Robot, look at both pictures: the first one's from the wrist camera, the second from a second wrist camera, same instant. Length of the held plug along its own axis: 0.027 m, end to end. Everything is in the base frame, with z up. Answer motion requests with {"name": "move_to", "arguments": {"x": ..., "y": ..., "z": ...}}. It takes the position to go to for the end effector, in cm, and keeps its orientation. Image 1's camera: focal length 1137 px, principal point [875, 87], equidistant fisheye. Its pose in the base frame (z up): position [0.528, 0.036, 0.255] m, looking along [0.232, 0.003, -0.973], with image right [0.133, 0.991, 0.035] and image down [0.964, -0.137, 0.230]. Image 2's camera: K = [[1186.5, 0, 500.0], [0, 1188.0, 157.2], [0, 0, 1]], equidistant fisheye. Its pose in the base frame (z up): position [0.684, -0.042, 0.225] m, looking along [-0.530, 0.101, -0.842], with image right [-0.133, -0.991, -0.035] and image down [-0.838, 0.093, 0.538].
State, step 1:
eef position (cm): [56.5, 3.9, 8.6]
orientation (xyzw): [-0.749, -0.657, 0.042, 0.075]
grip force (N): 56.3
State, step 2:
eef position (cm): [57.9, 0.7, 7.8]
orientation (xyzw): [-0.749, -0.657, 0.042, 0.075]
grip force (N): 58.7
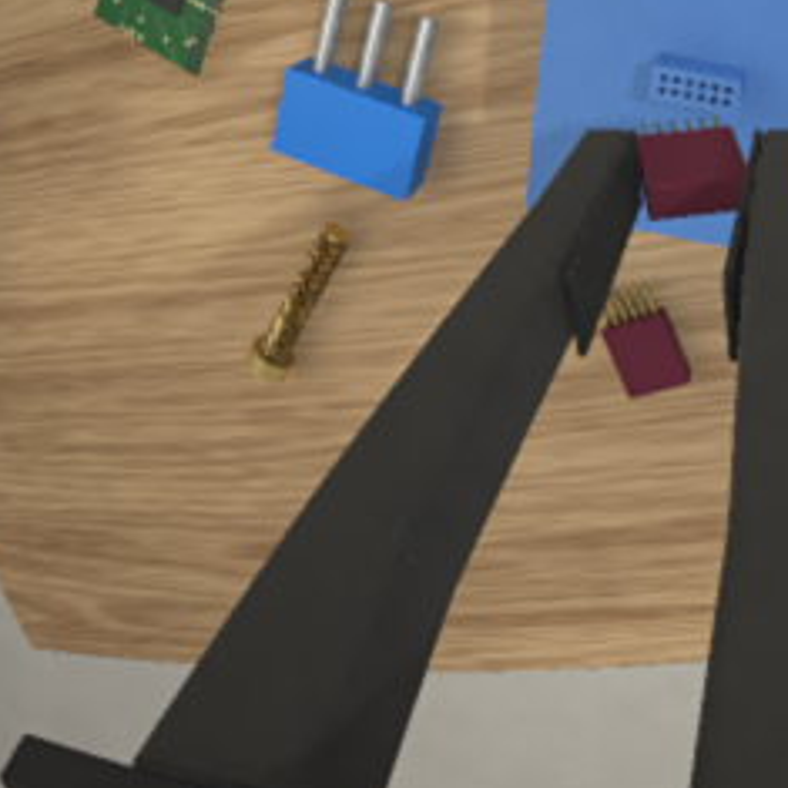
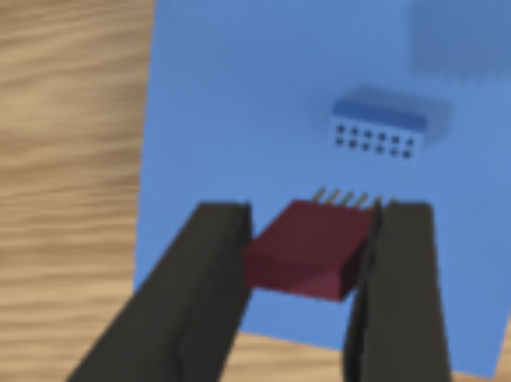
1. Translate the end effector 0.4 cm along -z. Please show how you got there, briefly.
Now at [57.9, 0.7, 7.8]
Move by [0.0, 0.0, -0.4]
x: 57.9 + 0.0 = 57.9
y: 0.7 + 0.0 = 0.7
z: 7.8 - 0.4 = 7.4
Answer: {"name": "move_to", "arguments": {"x": 57.9, "y": 0.7, "z": 7.4}}
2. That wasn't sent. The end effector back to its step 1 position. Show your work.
Now at [57.9, 0.7, 7.8]
Move by [-1.4, 3.2, 0.8]
x: 57.9 - 1.4 = 56.5
y: 0.7 + 3.2 = 3.9
z: 7.8 + 0.8 = 8.6
Answer: {"name": "move_to", "arguments": {"x": 56.5, "y": 3.9, "z": 8.6}}
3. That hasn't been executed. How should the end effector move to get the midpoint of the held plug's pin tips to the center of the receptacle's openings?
{"name": "move_to", "arguments": {"x": 57.7, "y": 0.7, "z": 5.7}}
